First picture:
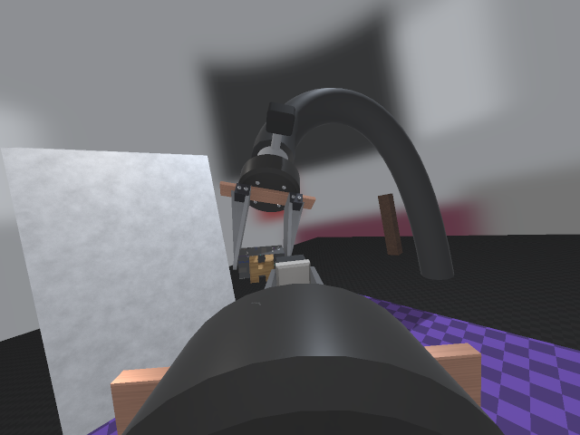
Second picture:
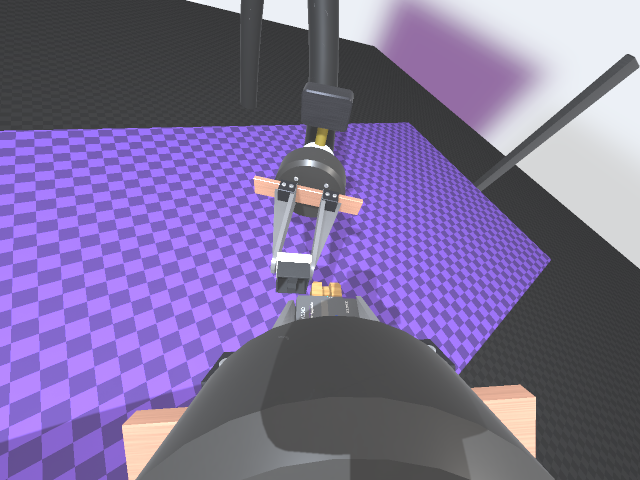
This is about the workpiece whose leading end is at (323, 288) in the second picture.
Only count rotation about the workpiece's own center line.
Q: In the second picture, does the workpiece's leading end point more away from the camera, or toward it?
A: Away
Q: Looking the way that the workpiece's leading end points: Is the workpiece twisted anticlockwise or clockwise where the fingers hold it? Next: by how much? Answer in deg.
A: Clockwise, 11°
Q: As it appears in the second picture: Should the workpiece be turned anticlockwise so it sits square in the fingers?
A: Yes
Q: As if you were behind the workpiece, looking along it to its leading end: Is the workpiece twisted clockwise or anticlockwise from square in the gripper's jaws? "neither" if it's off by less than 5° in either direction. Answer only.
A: Clockwise
